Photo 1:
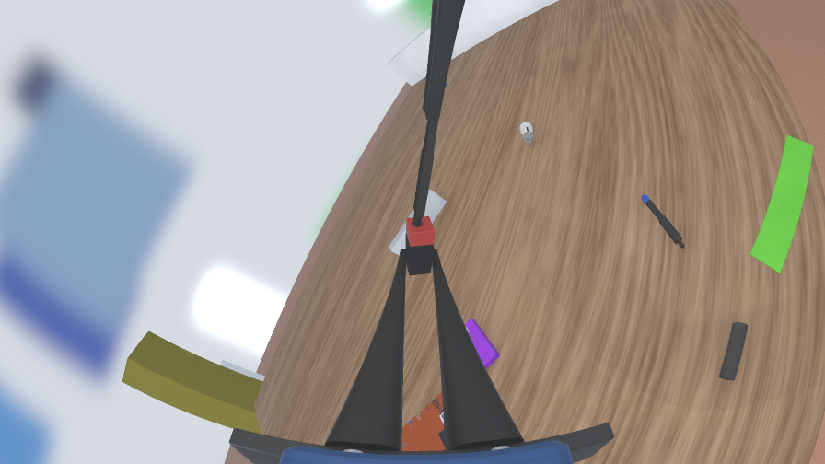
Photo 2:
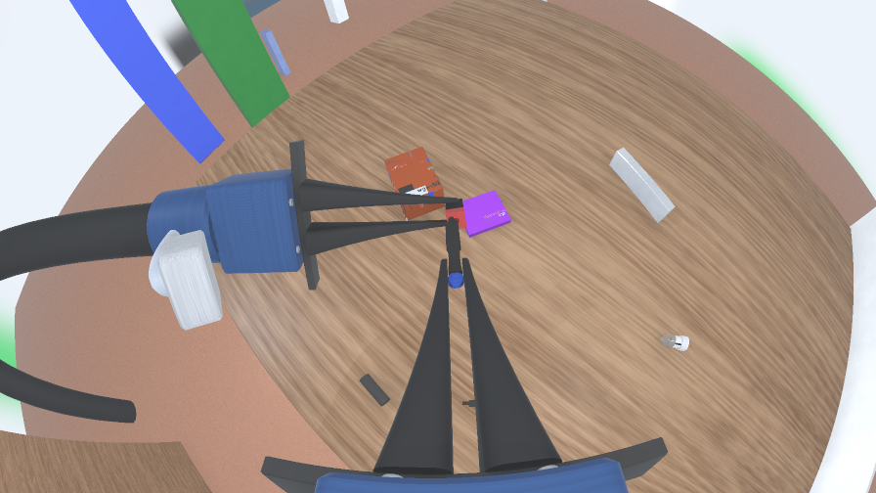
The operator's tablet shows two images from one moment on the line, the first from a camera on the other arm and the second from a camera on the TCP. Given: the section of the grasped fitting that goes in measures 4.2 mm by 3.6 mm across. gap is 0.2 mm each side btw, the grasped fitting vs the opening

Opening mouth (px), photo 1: (420, 224)
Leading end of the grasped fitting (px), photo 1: (416, 225)
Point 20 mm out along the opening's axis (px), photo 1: (422, 189)
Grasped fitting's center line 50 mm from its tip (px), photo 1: (431, 126)
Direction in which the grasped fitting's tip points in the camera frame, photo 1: [-0.12, 0.79, 0.61]
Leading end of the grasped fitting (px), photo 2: (451, 219)
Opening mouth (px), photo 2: (456, 221)
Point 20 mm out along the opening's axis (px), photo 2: (457, 232)
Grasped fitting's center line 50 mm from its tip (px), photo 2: (454, 259)
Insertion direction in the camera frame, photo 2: [0.02, -0.43, 0.90]
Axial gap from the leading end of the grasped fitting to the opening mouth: 1.9 mm
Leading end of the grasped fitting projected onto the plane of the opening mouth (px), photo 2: (451, 218)
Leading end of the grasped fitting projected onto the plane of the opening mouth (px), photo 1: (416, 228)
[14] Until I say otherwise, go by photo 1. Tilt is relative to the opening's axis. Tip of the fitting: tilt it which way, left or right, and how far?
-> 5° to the right
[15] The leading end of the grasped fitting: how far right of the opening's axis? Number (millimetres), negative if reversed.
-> -1.9
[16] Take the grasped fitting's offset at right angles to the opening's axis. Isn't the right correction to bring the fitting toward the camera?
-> No
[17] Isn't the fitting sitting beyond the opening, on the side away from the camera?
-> No
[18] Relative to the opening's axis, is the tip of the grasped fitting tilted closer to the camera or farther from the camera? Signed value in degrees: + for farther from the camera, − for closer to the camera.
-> -1
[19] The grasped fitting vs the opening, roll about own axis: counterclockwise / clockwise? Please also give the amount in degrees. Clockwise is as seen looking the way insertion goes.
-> Hard to tell from this view: somewhere between 10° clockwise and 28° counterclockwise. I'd look again from closer, or from another side.
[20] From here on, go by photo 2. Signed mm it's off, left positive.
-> 3.1 mm
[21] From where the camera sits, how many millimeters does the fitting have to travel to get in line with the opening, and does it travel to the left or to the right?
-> 3.1 mm, to the right
